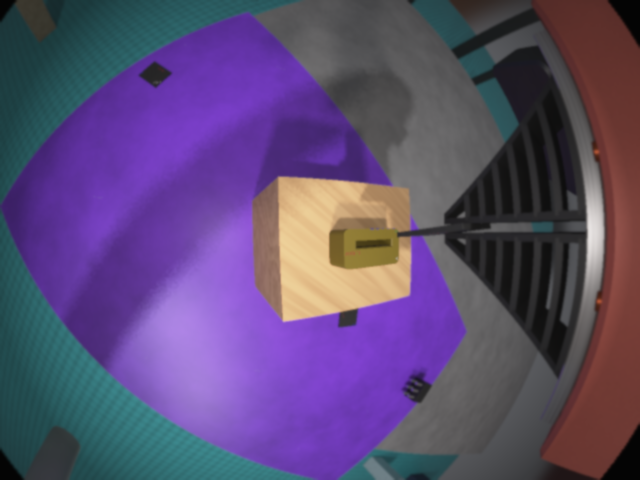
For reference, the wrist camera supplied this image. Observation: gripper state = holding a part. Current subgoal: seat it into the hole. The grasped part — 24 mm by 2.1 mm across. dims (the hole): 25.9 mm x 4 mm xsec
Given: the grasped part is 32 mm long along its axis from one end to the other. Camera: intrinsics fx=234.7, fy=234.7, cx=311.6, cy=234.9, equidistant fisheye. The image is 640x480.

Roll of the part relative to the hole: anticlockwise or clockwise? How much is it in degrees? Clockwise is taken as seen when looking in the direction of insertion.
0 degrees
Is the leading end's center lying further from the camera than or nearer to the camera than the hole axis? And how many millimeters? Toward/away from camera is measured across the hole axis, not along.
nearer, 4 mm
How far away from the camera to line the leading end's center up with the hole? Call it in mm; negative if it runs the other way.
4
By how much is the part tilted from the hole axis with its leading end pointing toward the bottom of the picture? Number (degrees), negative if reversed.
5
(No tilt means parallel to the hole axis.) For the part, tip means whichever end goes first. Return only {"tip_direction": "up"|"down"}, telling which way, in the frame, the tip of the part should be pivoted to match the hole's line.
{"tip_direction": "up"}
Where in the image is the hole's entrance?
[375, 243]
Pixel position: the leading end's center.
[415, 234]
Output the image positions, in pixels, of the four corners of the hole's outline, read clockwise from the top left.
[356, 240], [391, 239], [391, 245], [356, 248]
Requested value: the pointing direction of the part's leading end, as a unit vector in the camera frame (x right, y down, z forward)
[-0.39, 0.08, 0.92]
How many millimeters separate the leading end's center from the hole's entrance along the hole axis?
34 mm
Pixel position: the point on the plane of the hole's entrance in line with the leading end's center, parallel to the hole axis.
[369, 234]
